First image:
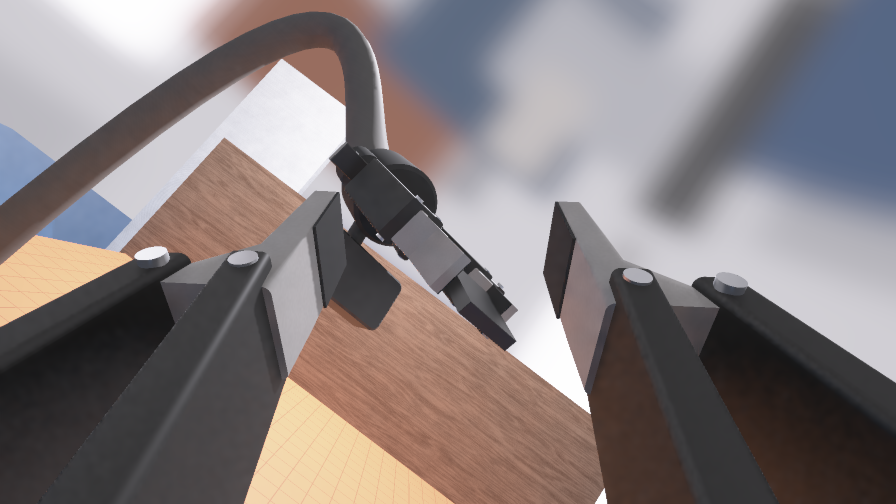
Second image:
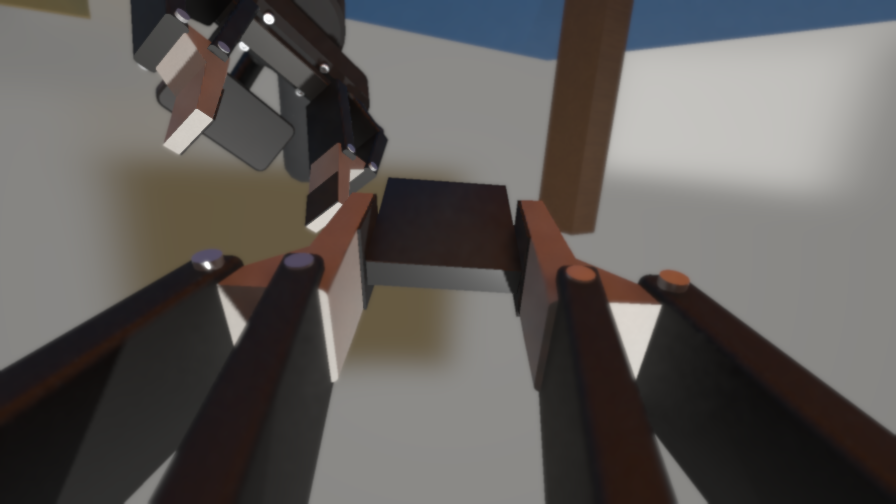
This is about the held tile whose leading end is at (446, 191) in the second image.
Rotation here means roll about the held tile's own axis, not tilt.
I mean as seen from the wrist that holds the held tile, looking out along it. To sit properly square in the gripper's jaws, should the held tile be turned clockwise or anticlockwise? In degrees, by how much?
Anticlockwise, 2.4 deg
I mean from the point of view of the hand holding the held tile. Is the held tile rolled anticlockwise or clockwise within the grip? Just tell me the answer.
Clockwise
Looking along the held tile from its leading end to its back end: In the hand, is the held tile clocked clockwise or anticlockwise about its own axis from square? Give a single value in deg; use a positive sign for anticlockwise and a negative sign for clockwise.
2.4
